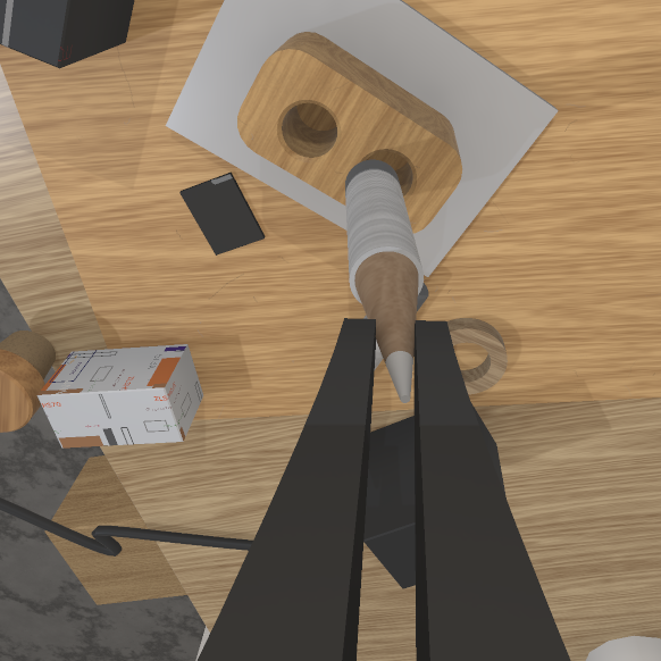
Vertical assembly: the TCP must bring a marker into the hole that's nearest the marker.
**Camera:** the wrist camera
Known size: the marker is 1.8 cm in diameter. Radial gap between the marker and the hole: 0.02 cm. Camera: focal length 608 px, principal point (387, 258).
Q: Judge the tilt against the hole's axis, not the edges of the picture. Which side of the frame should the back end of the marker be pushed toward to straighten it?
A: Left
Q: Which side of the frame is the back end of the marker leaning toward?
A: Right
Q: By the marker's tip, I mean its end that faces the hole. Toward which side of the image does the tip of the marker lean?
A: Left
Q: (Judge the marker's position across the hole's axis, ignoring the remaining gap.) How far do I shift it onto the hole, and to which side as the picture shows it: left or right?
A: 4.4 mm to the right
